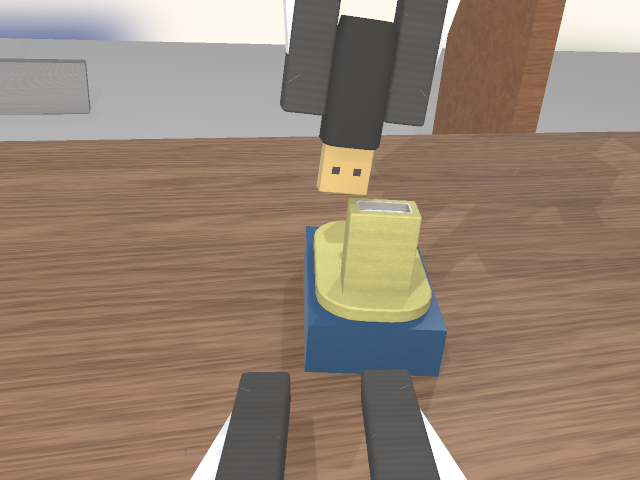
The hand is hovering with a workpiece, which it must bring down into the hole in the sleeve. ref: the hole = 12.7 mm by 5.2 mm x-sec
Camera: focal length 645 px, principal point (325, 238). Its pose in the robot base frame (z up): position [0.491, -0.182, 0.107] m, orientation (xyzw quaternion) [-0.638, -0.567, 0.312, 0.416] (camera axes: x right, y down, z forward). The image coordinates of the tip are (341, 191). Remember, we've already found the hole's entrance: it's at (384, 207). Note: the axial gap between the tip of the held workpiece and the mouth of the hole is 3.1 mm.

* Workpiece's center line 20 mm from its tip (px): (353, 110)
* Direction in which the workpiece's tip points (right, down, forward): [-0.14, 0.93, 0.35]
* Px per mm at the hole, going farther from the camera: 1.6
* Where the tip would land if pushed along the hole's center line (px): (340, 202)
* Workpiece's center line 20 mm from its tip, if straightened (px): (348, 112)
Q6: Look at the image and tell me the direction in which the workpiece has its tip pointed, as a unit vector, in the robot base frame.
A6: [0.10, -0.08, -0.99]
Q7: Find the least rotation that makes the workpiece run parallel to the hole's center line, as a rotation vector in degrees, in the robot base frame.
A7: [5, 6, 0]
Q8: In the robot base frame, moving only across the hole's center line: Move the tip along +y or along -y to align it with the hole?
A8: +y
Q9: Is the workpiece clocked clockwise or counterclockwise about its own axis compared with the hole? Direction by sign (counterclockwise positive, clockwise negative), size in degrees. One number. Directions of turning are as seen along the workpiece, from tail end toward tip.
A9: 6.9
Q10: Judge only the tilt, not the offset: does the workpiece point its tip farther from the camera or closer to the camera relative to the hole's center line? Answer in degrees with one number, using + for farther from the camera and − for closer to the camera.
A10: -6.9
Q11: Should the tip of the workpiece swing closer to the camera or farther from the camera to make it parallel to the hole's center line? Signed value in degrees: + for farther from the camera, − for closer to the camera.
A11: 6.9
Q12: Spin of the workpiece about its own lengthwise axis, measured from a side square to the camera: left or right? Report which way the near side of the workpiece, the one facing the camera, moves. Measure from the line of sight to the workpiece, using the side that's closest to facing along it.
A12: Right
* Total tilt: 7.6°
